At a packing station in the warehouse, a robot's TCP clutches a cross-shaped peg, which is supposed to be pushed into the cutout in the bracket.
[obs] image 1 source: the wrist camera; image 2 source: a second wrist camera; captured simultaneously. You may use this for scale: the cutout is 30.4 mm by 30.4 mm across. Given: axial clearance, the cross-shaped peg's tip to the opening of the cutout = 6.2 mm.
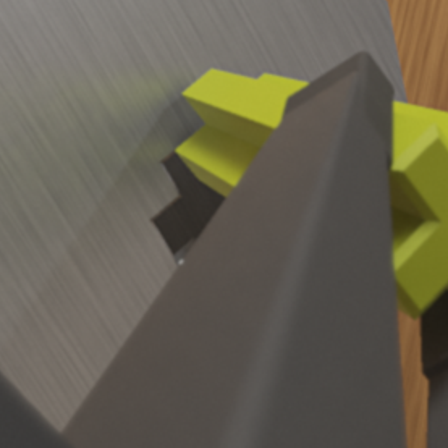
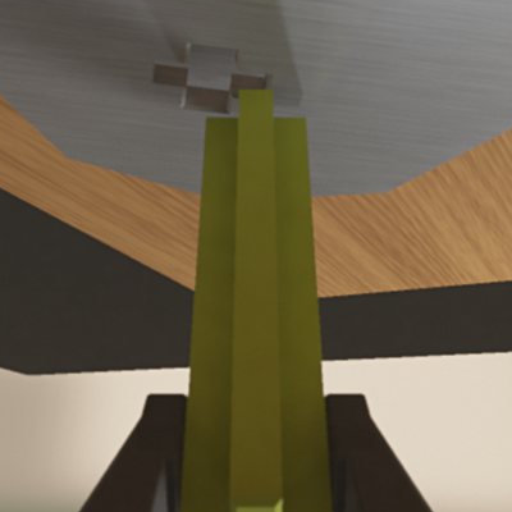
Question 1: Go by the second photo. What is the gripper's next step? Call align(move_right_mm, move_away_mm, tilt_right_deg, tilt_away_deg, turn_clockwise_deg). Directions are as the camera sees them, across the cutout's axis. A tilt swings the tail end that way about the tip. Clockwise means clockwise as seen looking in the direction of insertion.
align(-13.5, -11.3, -2, 21, 8)

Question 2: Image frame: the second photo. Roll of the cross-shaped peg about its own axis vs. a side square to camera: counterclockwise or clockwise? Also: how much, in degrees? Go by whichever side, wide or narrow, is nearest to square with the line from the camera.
0°
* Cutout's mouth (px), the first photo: x=214, y=201
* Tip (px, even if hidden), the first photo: x=230, y=124
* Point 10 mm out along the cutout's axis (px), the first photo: x=238, y=200
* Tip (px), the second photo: x=256, y=126
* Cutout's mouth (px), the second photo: x=209, y=81
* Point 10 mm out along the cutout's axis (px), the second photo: x=206, y=114
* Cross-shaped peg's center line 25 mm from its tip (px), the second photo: x=256, y=190
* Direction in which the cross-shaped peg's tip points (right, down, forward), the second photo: [0.00, -0.76, 0.65]
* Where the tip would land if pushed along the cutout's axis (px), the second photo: x=257, y=107
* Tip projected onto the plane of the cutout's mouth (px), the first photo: x=216, y=126

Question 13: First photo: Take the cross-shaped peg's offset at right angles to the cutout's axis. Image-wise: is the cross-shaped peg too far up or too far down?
Too far up
